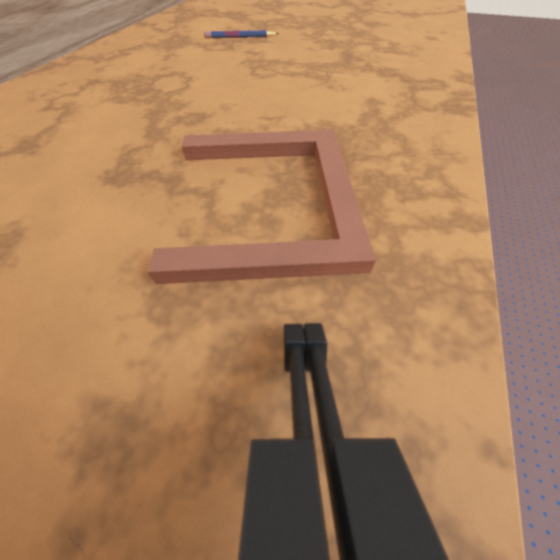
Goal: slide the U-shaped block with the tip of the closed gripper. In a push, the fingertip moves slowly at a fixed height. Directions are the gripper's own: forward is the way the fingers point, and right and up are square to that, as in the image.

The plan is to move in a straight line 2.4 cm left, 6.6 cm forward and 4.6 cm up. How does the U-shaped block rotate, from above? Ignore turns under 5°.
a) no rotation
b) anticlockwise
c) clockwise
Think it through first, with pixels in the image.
The push goes from [302, 337] to [258, 218].
In the image, it goes mostly up.
The center of mass is at [284, 191].
The push's line passes left of the center of mass.
Pushing up, left of the center of mass, turns it clockwise.
Answer: c

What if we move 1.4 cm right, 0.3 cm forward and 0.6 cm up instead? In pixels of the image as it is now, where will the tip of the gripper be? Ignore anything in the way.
[332, 323]

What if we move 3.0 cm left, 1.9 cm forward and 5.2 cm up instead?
[238, 220]

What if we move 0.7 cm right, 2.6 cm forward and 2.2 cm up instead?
[312, 275]

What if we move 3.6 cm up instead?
[304, 263]

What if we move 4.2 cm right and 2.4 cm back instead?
[416, 369]
